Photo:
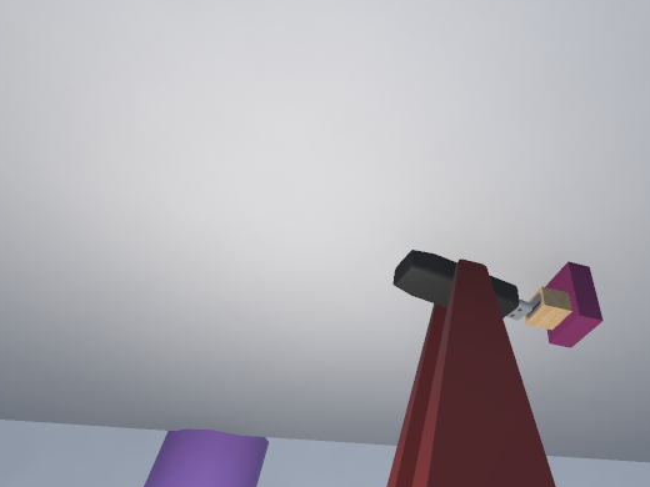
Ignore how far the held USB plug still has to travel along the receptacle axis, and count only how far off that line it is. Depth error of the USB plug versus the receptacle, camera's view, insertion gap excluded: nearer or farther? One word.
nearer
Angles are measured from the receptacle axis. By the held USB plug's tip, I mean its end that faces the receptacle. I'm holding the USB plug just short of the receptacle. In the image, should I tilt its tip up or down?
Up
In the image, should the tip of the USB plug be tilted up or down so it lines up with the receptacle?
up
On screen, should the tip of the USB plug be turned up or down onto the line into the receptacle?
up
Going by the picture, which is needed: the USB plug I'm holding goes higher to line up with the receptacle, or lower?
higher
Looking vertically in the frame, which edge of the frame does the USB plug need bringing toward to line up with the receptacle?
The top edge
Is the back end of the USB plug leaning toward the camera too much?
Yes
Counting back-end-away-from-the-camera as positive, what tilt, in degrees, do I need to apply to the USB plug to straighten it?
9.7 degrees
